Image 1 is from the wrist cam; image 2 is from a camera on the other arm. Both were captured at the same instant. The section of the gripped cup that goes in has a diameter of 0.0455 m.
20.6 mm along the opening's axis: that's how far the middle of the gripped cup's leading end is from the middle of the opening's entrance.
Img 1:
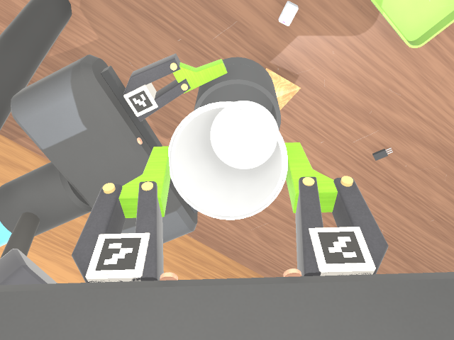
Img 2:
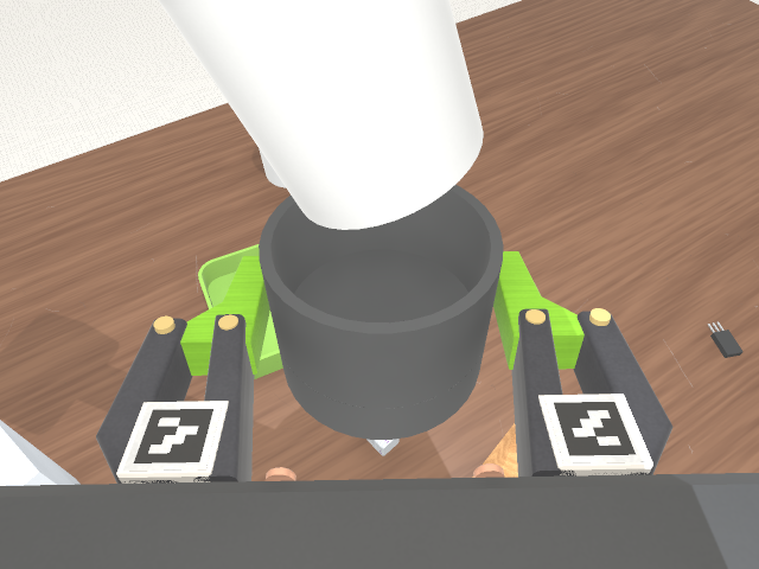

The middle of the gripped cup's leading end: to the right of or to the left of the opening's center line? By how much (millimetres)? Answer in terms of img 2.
1.4 mm right
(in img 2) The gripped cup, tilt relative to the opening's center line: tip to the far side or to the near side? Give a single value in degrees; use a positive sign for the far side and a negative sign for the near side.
-1.1
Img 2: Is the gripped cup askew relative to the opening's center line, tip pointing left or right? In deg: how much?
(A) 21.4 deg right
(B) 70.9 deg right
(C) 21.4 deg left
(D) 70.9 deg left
A
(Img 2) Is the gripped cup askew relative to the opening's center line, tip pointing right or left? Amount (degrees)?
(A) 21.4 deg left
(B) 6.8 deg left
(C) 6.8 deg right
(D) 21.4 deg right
D
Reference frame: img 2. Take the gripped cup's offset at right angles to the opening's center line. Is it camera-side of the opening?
No.
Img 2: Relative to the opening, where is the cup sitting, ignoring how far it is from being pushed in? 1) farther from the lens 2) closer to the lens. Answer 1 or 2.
1
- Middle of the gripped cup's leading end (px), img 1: [243, 136]
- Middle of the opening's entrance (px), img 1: [236, 122]
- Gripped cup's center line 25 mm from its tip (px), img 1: [239, 143]
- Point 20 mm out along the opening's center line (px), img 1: [236, 136]
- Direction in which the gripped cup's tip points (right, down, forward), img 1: [0.15, -0.26, 0.96]
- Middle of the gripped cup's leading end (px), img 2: [386, 160]
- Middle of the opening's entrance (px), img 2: [380, 238]
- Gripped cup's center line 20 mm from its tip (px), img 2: [351, 84]
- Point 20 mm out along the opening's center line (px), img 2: [380, 173]
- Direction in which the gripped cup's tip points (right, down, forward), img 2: [0.37, 0.65, 0.66]
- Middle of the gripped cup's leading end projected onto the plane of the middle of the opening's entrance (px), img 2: [386, 227]
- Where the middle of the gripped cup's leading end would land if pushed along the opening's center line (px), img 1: [242, 121]
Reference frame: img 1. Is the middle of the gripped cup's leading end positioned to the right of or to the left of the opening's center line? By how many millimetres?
4.3 mm right
